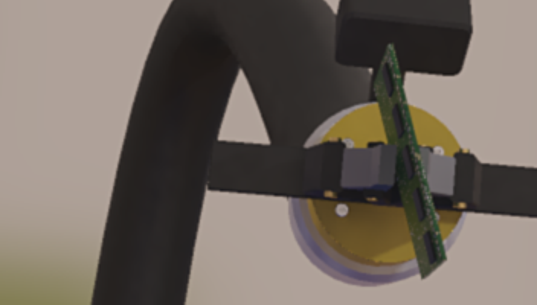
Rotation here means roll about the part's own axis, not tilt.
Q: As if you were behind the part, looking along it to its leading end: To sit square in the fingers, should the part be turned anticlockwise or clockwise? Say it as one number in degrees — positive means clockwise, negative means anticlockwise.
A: -18

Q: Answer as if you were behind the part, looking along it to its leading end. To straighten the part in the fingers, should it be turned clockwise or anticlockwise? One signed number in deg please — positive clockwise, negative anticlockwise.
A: -18

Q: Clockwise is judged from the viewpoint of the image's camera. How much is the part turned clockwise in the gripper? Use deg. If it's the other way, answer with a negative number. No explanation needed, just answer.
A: -18
